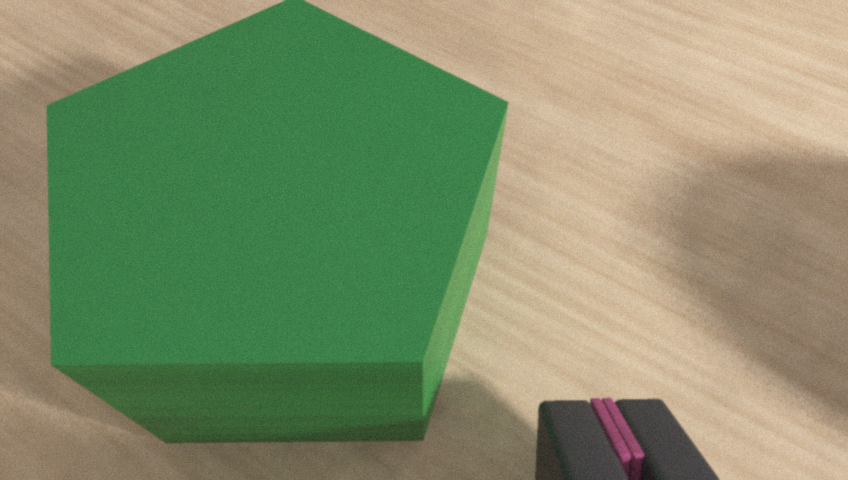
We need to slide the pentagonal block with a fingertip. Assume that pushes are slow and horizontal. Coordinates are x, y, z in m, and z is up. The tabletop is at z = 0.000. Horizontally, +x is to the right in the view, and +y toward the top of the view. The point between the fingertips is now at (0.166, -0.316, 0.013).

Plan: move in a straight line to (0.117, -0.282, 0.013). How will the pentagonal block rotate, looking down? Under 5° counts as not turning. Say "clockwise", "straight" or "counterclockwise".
straight

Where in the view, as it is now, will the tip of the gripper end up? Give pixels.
(328, 273)

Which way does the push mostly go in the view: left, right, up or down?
left

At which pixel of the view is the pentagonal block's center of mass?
(292, 233)

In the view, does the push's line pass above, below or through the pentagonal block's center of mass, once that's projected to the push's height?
Through it

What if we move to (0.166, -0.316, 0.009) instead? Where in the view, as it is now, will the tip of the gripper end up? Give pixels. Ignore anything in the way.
(590, 451)
